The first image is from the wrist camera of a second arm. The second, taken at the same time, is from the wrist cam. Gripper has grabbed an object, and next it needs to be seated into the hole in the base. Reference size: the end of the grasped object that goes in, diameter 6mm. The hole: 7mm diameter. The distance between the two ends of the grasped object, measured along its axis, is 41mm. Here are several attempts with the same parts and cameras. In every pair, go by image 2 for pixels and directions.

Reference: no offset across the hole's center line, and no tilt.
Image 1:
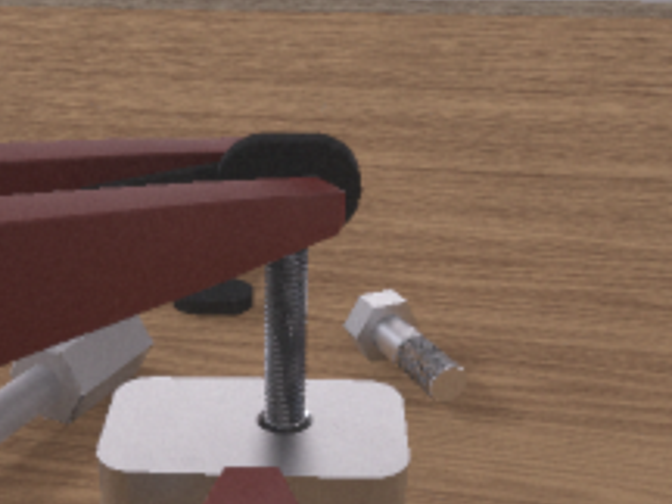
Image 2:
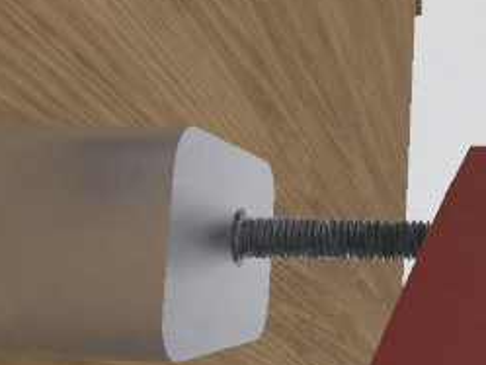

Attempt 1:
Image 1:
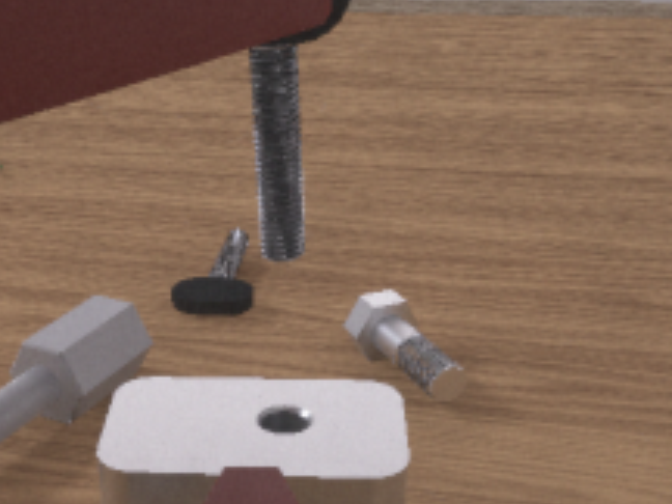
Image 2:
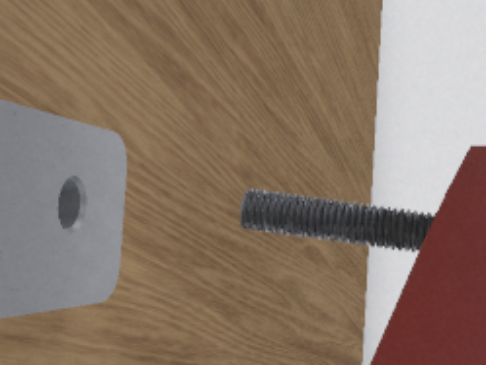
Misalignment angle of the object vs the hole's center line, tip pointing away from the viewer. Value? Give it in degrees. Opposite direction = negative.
3
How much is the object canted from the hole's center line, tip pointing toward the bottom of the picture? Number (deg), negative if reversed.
-7
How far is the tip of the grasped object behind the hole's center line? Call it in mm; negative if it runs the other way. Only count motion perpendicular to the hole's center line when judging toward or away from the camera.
0
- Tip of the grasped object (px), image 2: (246, 208)
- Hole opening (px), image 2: (72, 204)
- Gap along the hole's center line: 26 mm
